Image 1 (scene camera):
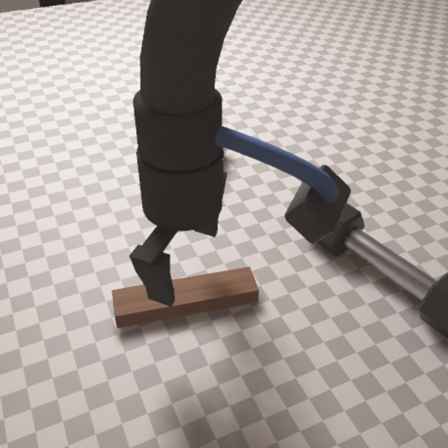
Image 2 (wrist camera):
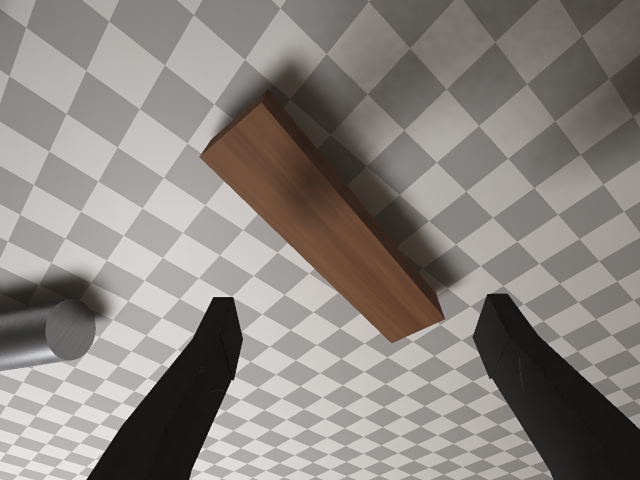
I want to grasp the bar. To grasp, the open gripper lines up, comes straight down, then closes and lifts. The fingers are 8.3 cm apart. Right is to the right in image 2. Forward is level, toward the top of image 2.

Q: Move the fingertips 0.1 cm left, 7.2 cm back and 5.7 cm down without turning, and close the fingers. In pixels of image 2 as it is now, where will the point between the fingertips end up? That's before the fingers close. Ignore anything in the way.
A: (341, 327)

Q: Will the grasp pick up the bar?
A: No.

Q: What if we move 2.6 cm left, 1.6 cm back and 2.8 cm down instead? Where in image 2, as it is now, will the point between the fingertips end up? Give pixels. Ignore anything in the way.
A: (290, 294)

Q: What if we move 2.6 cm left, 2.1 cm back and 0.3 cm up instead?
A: (286, 361)
